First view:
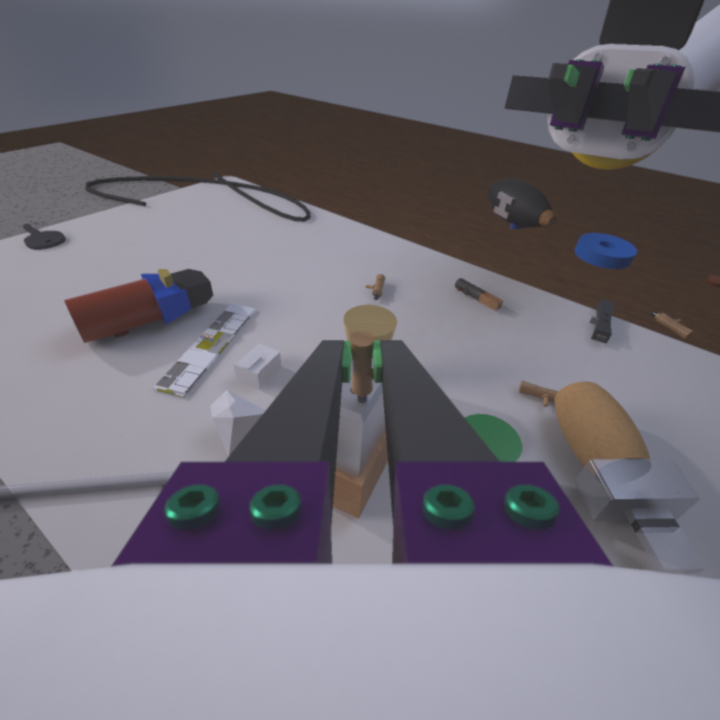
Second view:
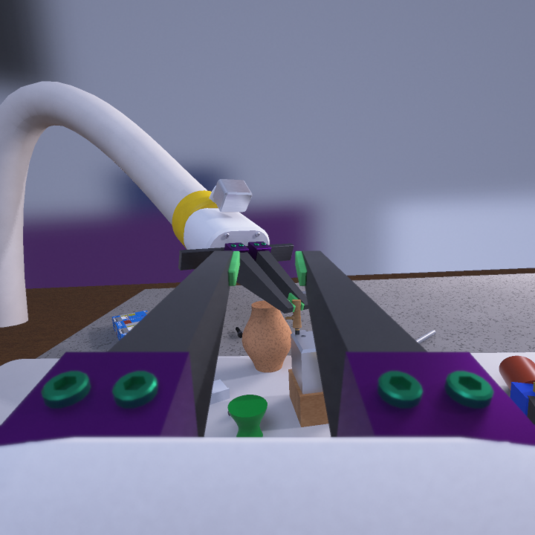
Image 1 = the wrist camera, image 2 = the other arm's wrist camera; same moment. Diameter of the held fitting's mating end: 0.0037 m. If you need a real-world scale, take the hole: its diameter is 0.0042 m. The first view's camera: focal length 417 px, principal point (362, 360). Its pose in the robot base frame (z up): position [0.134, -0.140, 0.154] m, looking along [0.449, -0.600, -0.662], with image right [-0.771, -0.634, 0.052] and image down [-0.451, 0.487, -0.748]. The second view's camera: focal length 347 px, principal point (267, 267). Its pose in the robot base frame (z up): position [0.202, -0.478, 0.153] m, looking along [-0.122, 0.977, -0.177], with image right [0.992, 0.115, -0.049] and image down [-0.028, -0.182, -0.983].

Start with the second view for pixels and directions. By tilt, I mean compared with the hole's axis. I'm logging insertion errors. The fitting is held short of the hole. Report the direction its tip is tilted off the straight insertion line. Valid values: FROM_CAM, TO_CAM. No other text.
TO_CAM

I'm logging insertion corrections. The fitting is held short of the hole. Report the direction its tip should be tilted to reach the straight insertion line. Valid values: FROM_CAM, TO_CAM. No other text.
FROM_CAM

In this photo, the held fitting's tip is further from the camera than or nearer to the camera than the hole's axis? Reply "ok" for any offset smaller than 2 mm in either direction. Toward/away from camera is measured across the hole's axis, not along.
further

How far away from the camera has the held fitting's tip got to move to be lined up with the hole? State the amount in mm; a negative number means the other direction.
-2.5
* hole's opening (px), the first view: (356, 390)
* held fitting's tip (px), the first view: (362, 399)
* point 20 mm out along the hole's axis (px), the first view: (358, 345)
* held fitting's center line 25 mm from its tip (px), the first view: (362, 344)
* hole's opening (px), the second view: (303, 336)
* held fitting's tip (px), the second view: (297, 334)
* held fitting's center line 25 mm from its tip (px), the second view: (296, 303)
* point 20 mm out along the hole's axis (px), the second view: (302, 311)
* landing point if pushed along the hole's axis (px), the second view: (297, 335)
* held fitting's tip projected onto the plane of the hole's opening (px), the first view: (362, 400)
